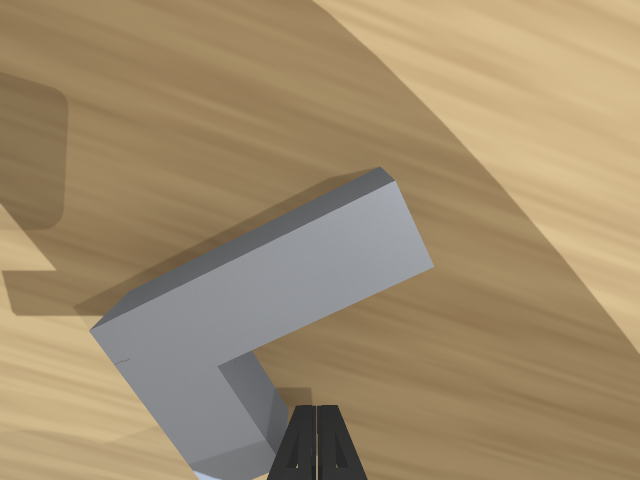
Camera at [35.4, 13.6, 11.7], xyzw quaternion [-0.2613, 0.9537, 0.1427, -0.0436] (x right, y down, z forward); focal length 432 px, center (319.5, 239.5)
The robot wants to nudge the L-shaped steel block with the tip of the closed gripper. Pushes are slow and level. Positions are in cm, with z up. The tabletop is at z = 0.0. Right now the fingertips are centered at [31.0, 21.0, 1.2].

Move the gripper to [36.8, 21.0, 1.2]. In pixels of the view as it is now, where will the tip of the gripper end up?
[133, 327]

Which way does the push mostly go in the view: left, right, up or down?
left

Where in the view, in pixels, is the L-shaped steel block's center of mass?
[250, 320]

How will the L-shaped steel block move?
It slides, and turns clockwise by about 50° (seen from above).

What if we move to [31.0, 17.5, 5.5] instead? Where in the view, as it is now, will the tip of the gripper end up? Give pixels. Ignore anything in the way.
[417, 438]

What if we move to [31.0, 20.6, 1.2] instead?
[323, 407]
